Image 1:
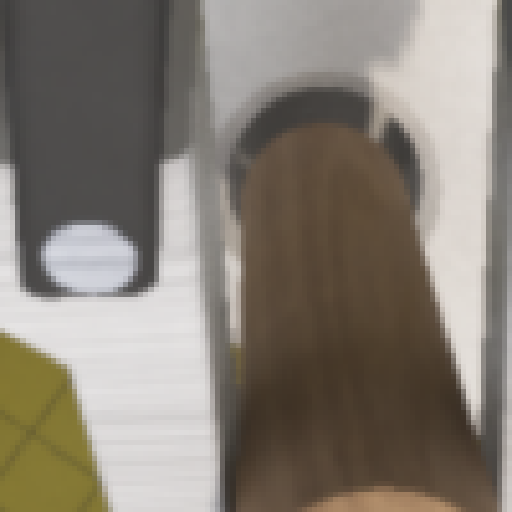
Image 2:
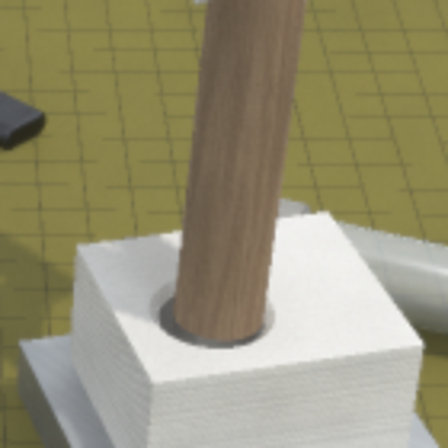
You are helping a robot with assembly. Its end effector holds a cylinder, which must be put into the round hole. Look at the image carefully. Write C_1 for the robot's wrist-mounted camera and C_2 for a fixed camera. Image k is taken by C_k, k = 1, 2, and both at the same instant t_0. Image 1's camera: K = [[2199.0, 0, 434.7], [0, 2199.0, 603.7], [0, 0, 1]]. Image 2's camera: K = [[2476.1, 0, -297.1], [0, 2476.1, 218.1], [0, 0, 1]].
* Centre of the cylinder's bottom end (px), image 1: (324, 207)
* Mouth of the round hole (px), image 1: (325, 188)
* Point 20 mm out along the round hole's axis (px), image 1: (326, 241)
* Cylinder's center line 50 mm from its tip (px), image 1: (345, 364)
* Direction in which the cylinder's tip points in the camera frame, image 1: [-0.08, -0.40, 0.91]
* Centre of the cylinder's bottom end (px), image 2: (218, 314)
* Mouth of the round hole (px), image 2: (211, 311)
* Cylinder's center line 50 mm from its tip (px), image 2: (248, 67)
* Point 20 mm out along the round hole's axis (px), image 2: (221, 217)
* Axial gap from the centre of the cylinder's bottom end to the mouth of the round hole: 0.4 mm
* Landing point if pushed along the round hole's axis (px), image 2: (218, 316)
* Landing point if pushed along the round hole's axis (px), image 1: (324, 206)
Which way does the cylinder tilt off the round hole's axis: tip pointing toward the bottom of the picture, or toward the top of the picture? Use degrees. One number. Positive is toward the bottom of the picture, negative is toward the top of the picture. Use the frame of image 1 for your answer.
0
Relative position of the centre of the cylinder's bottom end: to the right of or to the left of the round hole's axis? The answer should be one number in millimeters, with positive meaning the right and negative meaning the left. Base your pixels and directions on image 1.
-0.1
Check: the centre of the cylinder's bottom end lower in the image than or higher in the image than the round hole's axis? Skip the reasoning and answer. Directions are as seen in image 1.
Lower
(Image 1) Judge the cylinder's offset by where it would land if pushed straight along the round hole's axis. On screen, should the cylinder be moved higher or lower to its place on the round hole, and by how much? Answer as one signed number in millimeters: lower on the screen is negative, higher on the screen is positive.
+1.7 mm
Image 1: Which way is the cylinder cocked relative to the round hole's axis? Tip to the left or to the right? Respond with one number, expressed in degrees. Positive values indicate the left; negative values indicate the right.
1
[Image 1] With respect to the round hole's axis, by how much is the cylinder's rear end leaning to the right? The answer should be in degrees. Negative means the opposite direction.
1
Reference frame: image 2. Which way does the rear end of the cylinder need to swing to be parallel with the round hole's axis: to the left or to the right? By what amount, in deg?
Left, 1 deg
